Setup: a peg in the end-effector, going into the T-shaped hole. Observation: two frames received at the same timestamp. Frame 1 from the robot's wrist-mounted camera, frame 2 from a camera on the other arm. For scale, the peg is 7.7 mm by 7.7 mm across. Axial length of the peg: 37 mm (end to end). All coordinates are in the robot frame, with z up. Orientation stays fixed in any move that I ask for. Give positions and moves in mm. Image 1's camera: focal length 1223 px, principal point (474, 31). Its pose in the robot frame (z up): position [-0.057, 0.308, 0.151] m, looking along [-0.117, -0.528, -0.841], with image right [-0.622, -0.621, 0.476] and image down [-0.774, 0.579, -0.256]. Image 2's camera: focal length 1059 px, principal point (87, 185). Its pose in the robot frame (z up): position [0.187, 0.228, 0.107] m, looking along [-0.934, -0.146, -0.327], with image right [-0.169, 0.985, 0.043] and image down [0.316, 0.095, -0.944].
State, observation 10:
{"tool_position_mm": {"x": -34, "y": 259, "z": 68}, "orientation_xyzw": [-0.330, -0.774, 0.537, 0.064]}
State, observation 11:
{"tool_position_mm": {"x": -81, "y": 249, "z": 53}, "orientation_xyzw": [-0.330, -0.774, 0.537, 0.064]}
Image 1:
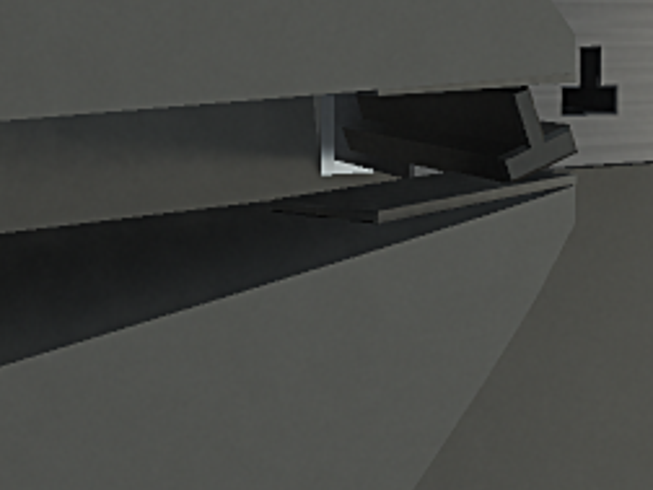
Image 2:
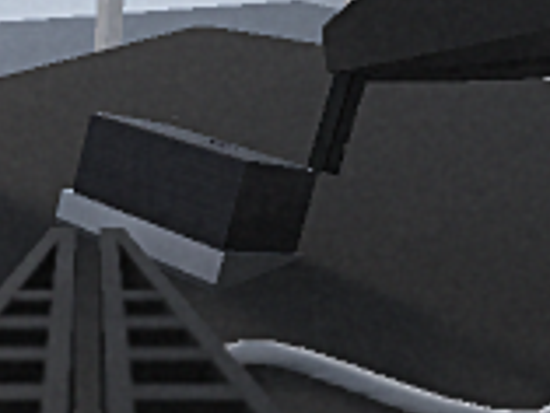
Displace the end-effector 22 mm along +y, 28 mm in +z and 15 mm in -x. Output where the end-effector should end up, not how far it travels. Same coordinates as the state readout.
{"x": -96, "y": 271, "z": 81}
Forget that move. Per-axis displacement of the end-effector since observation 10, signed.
{"x": -47, "y": -10, "z": -15}
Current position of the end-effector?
{"x": -81, "y": 249, "z": 53}
